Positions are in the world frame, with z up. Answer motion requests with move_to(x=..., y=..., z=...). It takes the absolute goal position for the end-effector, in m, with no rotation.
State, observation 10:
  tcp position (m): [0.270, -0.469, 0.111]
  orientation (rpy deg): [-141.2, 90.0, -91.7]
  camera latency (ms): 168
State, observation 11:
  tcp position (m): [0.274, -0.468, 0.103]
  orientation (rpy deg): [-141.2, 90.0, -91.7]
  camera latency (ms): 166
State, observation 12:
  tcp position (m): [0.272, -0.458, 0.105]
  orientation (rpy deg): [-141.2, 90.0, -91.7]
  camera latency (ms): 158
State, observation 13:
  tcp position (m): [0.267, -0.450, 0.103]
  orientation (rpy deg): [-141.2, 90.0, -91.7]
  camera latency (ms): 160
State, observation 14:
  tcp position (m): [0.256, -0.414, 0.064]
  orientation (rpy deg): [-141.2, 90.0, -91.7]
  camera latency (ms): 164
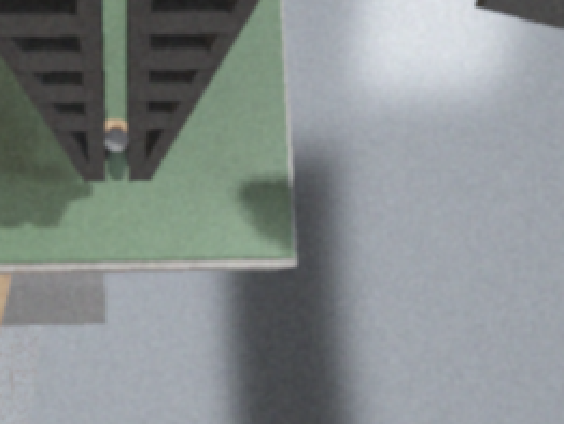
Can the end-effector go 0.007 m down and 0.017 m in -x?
move_to(x=0.239, y=-0.414, z=0.057)
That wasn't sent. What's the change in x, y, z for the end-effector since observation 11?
[-0.018, 0.054, -0.039]
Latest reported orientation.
[-141.2, 90.0, -91.7]
